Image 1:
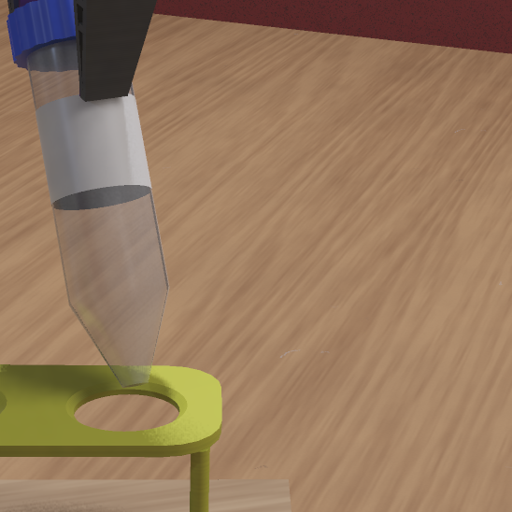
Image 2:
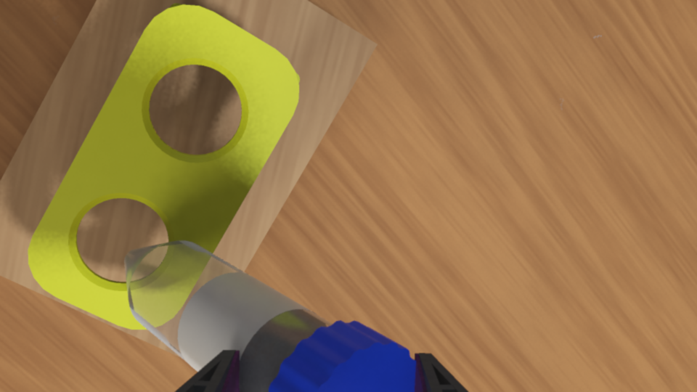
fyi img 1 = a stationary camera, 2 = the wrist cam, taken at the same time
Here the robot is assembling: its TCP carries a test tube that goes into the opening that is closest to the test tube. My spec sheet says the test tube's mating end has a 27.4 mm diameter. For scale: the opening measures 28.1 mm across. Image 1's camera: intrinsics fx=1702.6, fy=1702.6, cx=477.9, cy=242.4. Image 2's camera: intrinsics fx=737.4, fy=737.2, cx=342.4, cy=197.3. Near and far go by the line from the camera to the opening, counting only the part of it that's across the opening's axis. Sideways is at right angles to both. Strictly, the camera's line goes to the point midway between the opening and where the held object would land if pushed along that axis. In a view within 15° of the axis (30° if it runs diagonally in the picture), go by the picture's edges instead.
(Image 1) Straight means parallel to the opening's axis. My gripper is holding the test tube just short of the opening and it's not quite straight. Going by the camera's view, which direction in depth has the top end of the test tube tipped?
Away from the camera
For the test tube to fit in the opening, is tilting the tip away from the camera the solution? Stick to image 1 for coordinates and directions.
Yes
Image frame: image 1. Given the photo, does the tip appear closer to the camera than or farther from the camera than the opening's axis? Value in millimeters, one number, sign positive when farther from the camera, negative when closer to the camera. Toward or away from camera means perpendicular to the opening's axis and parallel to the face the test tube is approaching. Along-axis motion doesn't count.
5.6
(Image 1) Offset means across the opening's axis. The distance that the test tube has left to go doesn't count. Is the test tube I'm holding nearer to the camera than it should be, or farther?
It's farther than it should be.
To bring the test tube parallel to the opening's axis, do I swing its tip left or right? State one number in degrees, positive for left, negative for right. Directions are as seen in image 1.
10
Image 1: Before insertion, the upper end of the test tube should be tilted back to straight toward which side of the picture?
Right
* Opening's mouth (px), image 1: (127, 405)
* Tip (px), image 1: (135, 385)
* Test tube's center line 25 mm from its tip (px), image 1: (119, 295)
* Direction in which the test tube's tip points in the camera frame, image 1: [0.20, 0.97, -0.13]
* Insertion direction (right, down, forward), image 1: [-0.07, 0.94, 0.33]
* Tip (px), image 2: (134, 259)
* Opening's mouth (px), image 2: (122, 242)
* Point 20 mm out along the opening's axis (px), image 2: (114, 262)
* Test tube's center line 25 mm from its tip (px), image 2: (173, 286)
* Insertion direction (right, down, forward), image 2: [-0.17, -0.23, 0.96]
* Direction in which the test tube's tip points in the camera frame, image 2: [-0.65, -0.25, 0.72]
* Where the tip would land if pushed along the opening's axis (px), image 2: (135, 256)
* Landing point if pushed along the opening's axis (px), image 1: (135, 396)
